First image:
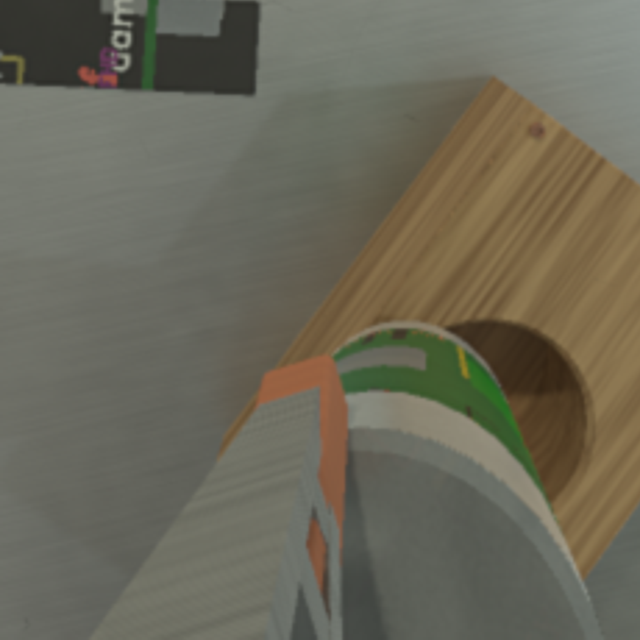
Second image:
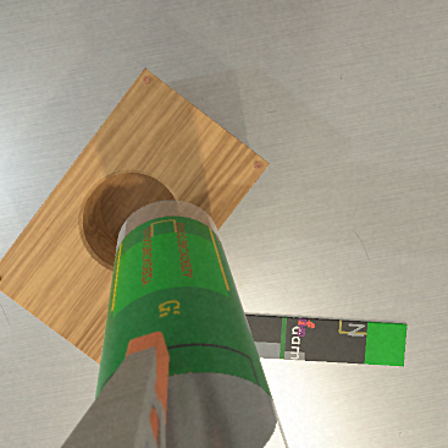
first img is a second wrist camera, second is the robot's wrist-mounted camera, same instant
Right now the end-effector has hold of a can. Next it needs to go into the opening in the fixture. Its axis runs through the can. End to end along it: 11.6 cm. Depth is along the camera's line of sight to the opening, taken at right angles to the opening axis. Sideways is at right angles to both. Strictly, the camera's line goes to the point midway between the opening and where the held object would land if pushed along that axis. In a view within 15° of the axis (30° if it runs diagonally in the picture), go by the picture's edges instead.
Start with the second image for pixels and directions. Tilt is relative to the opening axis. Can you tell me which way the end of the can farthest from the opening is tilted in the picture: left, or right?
Right
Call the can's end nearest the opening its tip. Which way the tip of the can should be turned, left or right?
It should be turned to the right.
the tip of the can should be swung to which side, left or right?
right
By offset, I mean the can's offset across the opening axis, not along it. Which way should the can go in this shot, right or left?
It should go left.
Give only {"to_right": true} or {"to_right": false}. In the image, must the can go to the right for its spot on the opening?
{"to_right": false}
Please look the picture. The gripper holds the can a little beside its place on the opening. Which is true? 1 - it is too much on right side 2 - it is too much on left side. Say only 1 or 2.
1
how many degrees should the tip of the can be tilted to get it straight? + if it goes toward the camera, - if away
-16°
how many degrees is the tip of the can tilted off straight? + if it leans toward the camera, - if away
+16°
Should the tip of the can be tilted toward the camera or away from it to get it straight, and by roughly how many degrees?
Away from the camera, 16°
